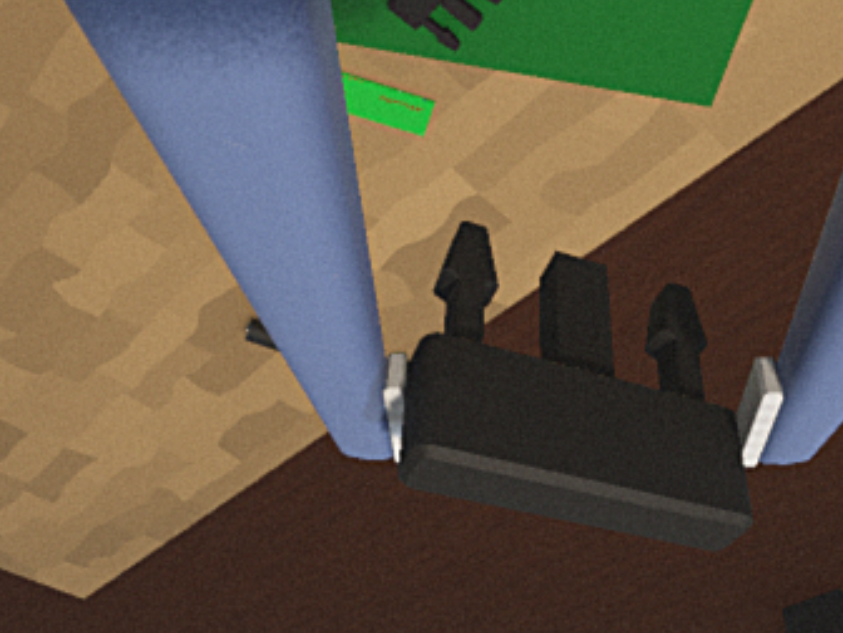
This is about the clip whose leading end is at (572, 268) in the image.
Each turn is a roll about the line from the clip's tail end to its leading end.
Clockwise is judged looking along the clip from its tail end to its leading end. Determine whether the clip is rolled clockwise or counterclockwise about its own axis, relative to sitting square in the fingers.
clockwise
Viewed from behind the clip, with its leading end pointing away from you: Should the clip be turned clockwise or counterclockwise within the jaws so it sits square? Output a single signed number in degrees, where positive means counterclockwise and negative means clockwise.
21
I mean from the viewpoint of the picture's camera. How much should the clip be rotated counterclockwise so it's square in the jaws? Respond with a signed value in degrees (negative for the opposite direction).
21
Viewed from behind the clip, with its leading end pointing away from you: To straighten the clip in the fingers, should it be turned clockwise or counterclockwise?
counterclockwise
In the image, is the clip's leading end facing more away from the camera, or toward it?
away
